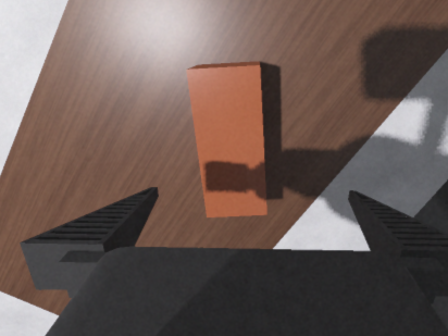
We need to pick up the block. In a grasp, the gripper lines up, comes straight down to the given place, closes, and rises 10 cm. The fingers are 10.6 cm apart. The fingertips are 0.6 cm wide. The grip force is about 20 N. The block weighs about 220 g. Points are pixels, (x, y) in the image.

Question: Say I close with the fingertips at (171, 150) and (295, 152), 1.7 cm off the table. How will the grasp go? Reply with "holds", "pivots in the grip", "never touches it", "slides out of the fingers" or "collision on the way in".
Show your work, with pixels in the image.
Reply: Way in: clear.
The fingers overlap it by 2.4 cm from their tips.
Width at the pads: 5.1 cm
Once gripped, the pads press on it head-on.
Weight: about 220 g
Center of mass: (232, 140), 1.1 cm horizontally from the middle of where it's gripped
The pads can hold that.
Answer: holds
